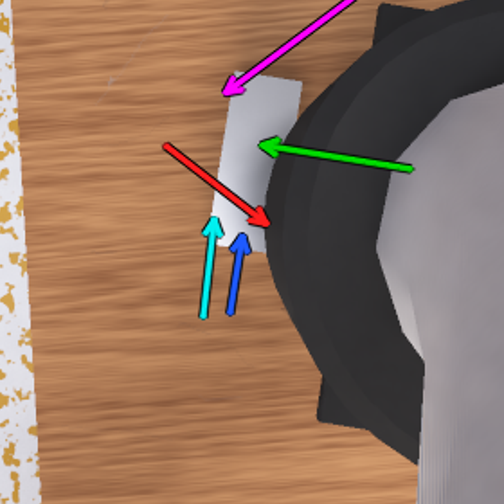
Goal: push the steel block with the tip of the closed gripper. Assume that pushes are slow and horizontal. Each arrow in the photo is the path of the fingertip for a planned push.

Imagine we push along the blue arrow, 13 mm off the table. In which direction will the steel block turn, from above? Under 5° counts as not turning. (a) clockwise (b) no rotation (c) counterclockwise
b
